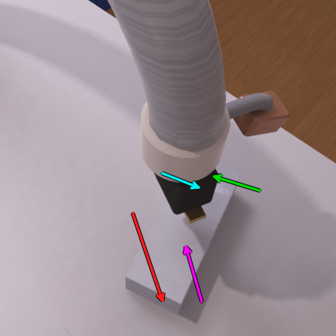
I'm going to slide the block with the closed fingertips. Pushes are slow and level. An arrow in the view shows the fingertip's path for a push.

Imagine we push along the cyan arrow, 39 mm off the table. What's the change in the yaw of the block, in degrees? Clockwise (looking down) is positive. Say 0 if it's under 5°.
18
